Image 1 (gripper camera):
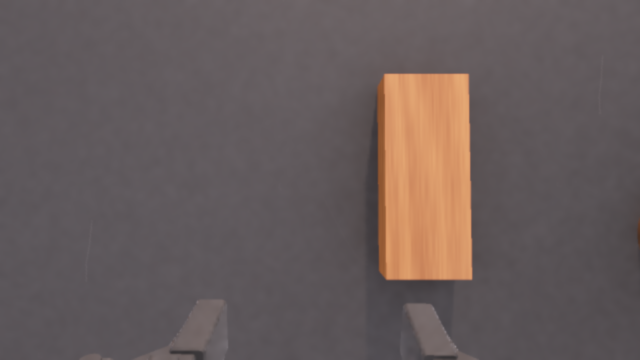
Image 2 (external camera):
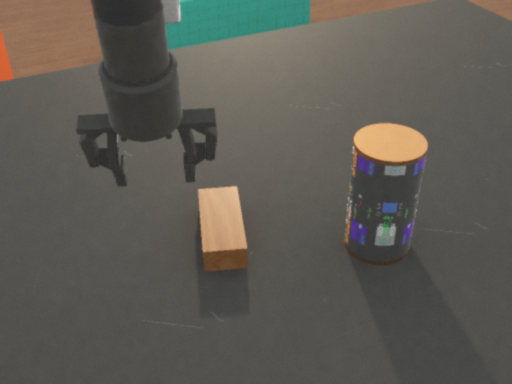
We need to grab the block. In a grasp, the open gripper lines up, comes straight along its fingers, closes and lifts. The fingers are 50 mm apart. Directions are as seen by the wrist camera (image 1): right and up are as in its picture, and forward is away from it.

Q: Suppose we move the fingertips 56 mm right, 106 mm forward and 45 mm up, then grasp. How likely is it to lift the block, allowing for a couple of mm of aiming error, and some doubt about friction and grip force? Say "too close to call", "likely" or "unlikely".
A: likely

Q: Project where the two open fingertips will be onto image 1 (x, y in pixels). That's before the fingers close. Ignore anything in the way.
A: (375, 174) and (467, 176)

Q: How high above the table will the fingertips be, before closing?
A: 8 mm
